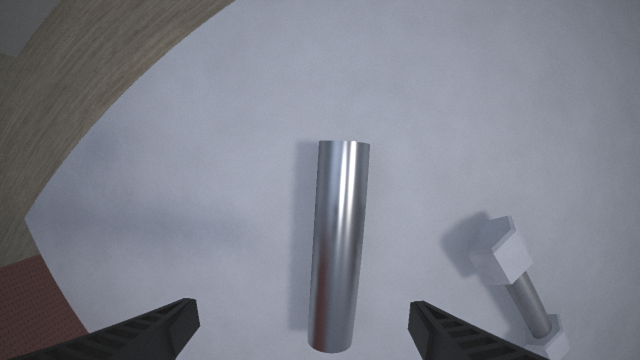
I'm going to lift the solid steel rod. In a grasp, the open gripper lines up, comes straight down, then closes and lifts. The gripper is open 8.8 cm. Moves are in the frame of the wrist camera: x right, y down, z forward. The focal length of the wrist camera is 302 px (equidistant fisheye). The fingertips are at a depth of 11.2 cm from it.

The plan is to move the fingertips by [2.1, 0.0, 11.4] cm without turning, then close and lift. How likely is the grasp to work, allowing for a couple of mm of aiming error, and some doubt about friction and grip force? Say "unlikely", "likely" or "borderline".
borderline
